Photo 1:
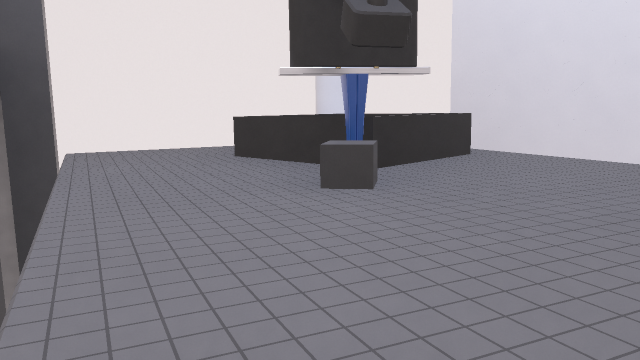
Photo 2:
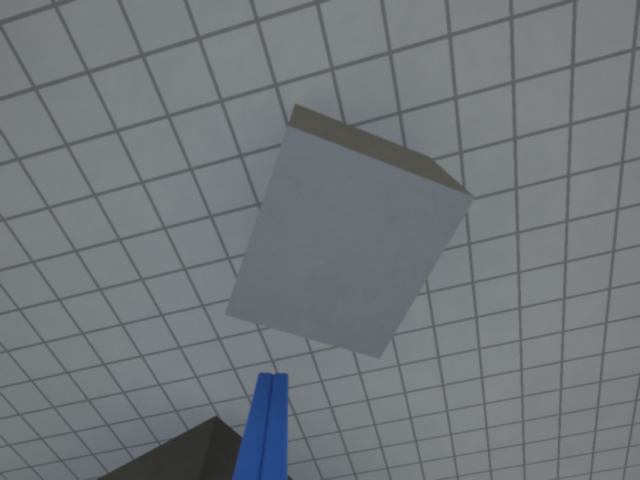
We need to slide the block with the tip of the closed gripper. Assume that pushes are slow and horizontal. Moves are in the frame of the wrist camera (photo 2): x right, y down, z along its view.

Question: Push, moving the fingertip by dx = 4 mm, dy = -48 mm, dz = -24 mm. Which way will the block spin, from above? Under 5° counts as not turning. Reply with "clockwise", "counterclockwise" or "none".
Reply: clockwise

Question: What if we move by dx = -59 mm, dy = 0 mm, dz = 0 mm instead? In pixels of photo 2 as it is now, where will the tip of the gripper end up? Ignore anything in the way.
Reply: (101, 386)

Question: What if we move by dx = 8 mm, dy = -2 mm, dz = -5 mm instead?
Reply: (294, 387)
